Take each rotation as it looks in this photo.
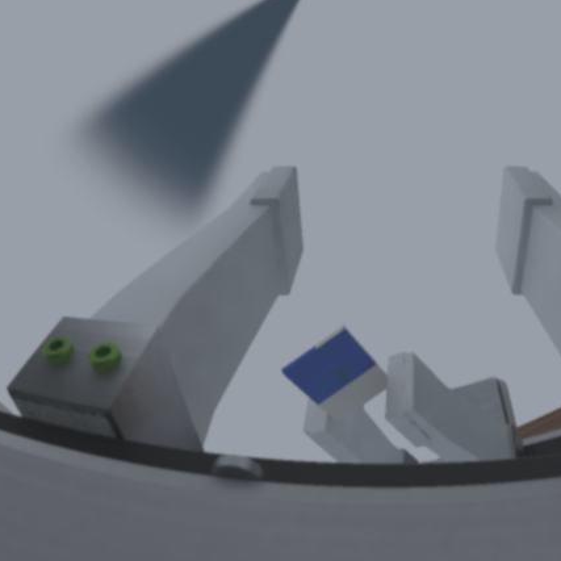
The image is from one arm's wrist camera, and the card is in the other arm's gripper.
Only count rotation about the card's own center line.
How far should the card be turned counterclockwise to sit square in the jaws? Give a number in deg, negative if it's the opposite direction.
-27

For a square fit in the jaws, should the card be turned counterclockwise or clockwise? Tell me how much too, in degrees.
clockwise, 27°
